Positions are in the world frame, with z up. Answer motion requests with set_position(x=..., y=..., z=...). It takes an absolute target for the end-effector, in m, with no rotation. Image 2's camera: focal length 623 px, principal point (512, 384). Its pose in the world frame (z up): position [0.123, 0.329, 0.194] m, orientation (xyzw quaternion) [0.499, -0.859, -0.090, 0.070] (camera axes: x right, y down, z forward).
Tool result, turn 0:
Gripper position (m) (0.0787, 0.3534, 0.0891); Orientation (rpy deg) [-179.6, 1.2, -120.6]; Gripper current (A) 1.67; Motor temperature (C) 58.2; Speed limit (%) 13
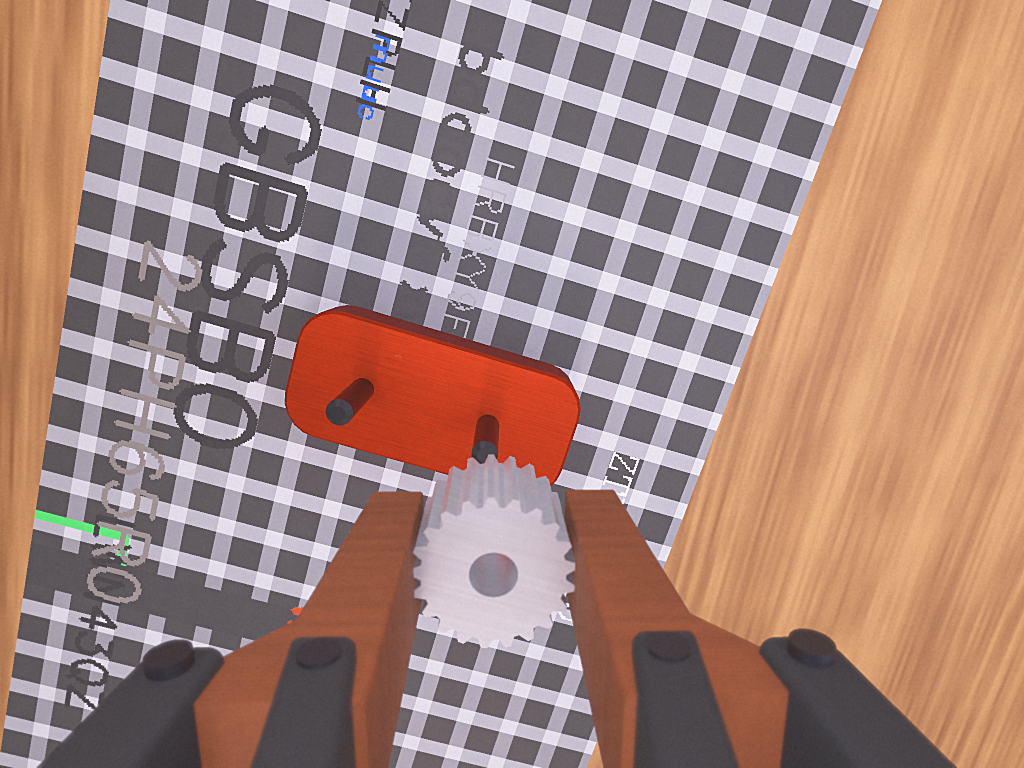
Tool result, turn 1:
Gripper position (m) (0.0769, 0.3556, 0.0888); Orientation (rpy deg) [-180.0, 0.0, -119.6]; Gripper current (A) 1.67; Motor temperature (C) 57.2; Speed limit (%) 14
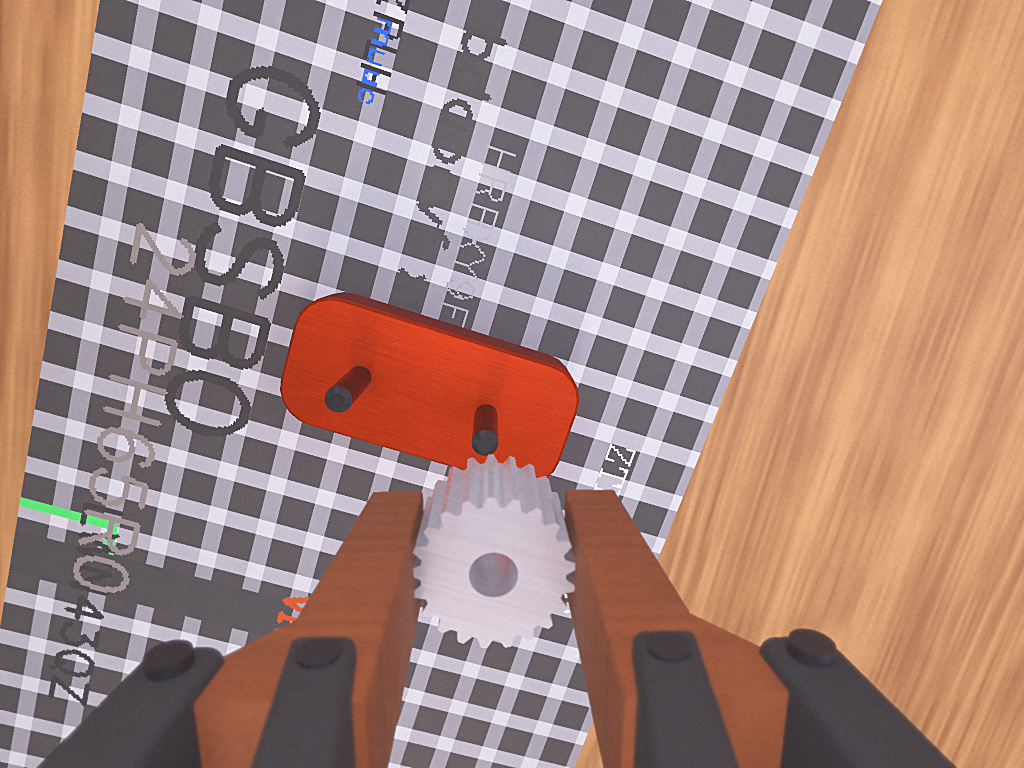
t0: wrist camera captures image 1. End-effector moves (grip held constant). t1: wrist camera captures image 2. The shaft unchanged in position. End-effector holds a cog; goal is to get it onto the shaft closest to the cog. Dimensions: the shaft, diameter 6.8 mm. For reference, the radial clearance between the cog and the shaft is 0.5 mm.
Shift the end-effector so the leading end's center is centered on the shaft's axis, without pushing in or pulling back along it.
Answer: set_position(x=0.0800, y=0.3562, z=0.0888)
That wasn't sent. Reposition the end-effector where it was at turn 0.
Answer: set_position(x=0.0787, y=0.3534, z=0.0891)
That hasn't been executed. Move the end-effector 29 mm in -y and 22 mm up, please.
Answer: set_position(x=0.0769, y=0.3266, z=0.1108)
